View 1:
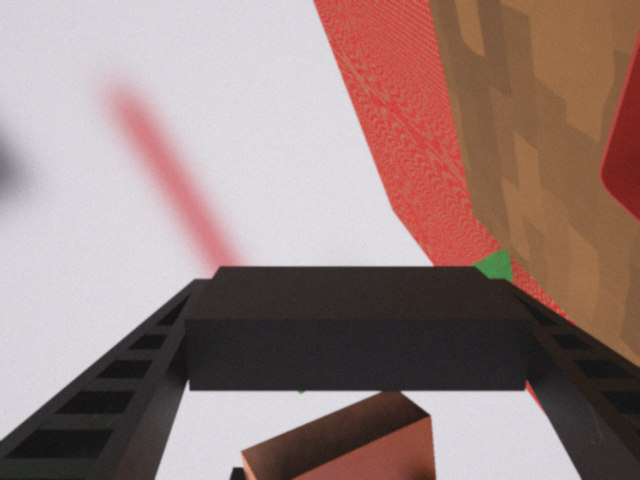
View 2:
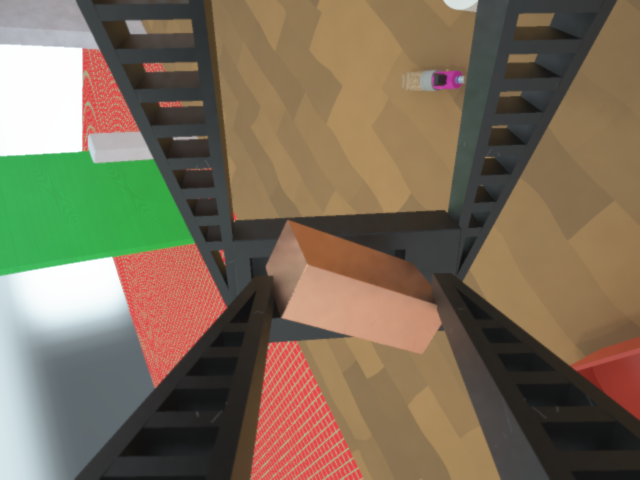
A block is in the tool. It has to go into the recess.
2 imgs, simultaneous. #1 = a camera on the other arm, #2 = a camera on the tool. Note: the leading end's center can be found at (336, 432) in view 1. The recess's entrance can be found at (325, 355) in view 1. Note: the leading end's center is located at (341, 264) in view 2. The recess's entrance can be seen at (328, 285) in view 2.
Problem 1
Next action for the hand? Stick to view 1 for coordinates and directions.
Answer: Swing the block's back end 7.7° left and 2.4° towards the camera, pivoting on its leading end. Turn it 26.1° counterclockwise, as seen from its back end. Shift the block 2.7 mm left and 12.9 mm away from the camera. Then guide it straight in.
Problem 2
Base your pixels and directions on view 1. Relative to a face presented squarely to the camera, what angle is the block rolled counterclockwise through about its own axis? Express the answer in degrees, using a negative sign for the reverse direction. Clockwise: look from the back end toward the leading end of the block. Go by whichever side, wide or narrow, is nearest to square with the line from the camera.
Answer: -23.1
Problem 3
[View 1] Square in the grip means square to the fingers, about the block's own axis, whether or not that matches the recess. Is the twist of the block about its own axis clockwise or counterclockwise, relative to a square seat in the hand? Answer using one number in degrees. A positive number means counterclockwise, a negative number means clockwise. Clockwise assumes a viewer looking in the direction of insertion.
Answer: -26.5
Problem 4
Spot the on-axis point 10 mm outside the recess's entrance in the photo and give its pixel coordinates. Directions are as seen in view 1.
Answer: (325, 393)
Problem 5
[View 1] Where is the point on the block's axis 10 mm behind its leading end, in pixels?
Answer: (342, 470)
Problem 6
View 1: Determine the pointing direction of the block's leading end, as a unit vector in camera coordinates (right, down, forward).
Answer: [-0.13, -0.95, -0.28]
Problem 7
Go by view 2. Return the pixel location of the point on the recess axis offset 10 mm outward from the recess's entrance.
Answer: (332, 301)
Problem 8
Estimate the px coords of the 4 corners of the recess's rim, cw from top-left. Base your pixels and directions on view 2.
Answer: (249, 257), (405, 249), (401, 310), (254, 319)
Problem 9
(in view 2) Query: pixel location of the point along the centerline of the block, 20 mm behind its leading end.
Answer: (364, 303)
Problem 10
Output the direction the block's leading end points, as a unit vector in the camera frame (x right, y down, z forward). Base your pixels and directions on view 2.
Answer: [-0.23, -0.45, 0.86]
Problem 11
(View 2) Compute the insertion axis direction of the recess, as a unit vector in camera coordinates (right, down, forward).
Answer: [-0.10, -0.43, 0.90]
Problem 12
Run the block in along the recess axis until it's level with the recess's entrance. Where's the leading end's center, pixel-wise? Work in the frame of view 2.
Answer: (336, 246)
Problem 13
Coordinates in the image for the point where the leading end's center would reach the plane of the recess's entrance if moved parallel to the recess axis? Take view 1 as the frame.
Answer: (337, 383)
